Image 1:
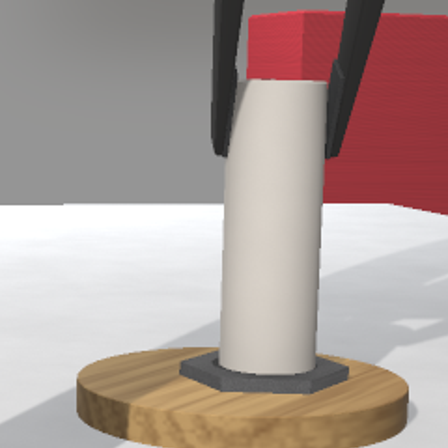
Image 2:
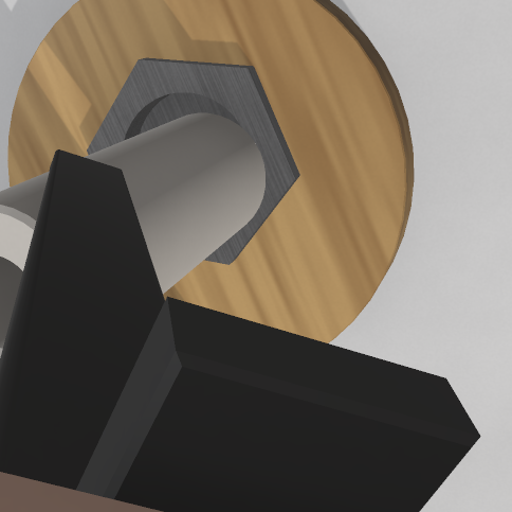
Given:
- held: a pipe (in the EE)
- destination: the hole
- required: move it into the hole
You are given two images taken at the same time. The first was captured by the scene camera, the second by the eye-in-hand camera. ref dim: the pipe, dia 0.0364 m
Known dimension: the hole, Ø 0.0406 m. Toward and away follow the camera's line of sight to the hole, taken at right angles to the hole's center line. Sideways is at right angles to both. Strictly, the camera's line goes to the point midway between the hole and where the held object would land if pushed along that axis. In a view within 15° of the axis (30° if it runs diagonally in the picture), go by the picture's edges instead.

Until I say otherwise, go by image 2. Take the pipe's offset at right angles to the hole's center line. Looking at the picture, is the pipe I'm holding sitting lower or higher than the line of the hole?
lower
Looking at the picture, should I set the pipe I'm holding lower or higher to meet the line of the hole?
higher
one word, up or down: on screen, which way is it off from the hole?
down
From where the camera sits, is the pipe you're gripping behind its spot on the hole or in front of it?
In front
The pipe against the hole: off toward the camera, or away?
toward the camera
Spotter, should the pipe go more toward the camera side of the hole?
No
